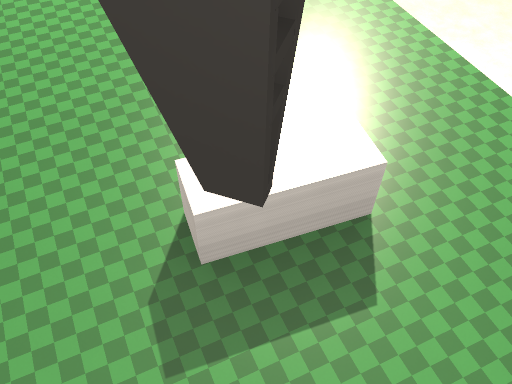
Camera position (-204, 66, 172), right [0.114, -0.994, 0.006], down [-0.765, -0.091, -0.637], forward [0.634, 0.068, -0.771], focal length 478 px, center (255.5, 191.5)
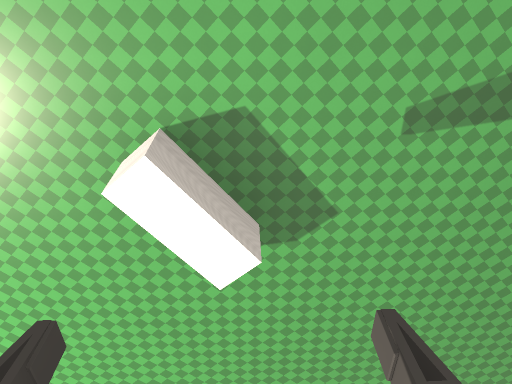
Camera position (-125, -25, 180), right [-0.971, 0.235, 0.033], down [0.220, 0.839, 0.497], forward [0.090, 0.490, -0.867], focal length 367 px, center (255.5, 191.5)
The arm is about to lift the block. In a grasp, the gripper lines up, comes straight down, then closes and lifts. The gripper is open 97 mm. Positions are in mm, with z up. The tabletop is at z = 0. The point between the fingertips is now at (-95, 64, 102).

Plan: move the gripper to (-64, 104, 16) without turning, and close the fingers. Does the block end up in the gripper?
No.

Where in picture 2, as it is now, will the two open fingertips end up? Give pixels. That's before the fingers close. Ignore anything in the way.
(110, 265) and (279, 260)

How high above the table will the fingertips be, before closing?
16 mm
